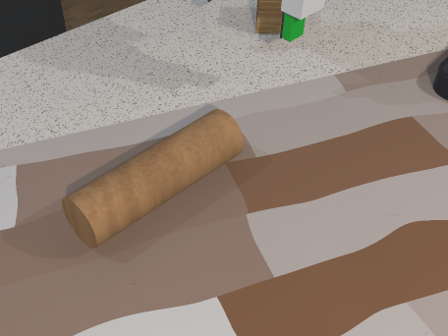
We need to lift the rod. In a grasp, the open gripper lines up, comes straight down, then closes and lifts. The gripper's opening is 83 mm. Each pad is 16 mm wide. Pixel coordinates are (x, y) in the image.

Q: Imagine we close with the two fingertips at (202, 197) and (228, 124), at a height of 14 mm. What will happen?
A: It slips out as the fingers close.
